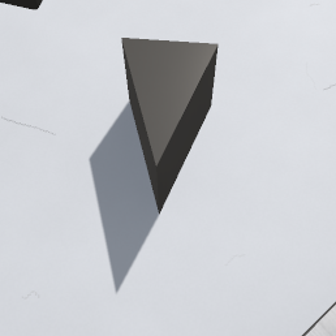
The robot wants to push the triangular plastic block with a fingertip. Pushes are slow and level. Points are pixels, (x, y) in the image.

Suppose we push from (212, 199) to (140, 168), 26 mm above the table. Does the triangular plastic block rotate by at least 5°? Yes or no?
Yes
